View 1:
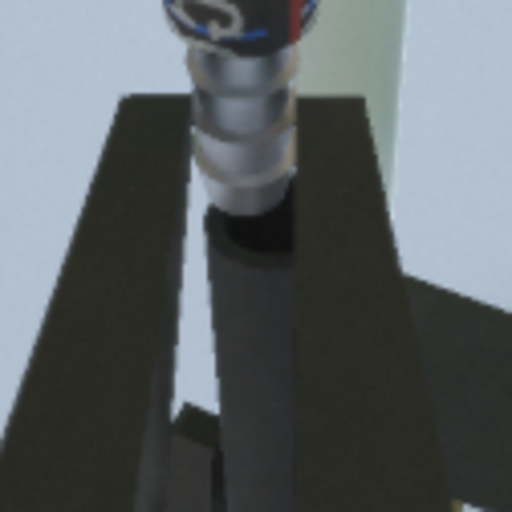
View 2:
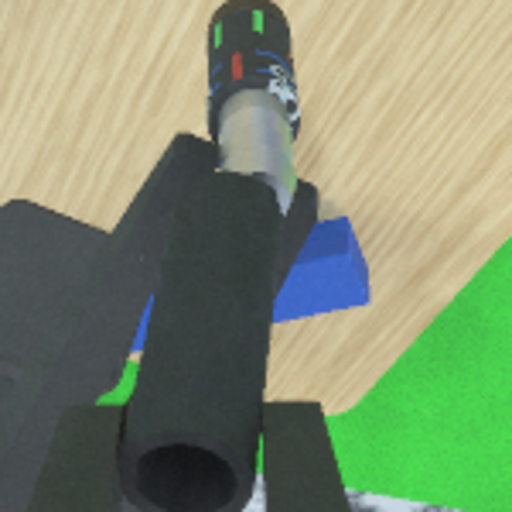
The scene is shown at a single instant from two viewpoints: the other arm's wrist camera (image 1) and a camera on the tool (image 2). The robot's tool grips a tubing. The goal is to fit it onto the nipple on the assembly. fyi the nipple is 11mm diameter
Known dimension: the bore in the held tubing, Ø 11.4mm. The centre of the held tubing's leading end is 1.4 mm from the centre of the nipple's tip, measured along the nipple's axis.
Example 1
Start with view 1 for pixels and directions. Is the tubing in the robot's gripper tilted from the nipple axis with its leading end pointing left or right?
Left
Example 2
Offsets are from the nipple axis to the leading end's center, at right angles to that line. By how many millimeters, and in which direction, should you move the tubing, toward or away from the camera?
3.3 mm away from the camera
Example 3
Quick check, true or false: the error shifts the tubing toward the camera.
True
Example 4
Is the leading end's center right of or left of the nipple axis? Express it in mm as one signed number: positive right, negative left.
3.1
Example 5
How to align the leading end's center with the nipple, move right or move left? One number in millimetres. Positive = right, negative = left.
-3.1
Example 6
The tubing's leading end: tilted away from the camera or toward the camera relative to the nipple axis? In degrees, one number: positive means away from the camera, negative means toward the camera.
10
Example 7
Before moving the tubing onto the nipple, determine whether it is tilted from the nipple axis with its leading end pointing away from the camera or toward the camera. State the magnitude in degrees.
Away, 10°
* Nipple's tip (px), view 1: (246,183)
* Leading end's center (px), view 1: (275,216)
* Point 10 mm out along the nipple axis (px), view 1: (247,241)
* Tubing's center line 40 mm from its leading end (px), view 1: (287,466)
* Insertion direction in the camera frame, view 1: [0.00, -0.70, -0.72]
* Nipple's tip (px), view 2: (258,200)
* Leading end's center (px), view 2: (227,216)
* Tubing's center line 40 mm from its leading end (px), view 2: (194,425)
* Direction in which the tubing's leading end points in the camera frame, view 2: [0.09, -0.67, 0.73]
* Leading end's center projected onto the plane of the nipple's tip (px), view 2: (227,211)
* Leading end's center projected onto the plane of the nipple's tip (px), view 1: (275,207)
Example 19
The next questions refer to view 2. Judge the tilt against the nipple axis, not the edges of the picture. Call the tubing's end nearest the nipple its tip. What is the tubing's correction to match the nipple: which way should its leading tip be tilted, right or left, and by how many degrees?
Left, 6 degrees
